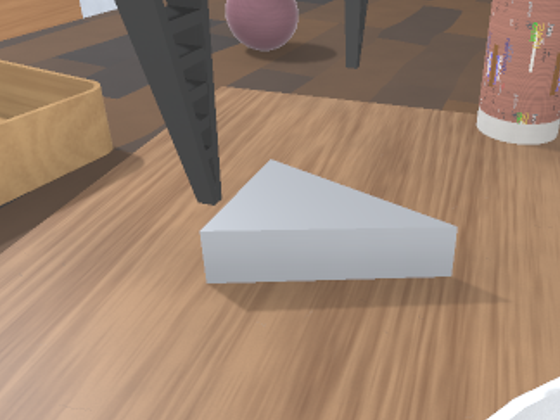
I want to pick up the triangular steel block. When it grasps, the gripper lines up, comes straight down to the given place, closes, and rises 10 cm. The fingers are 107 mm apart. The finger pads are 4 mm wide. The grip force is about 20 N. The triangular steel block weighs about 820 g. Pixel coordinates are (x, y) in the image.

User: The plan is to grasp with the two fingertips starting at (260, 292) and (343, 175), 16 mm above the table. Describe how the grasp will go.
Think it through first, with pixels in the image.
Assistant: Way in: clear.
The fingers overlap it by 11 mm from their tips.
Width at the pads: 51 mm
Once gripped, the pads press on it about 20° from head-on.
Weight: about 820 g
Center of mass: (309, 227), 1 mm horizontally from the middle of where it's gripped
The pads can hold that.
Answer: It's held firmly, and lifts cleanly.
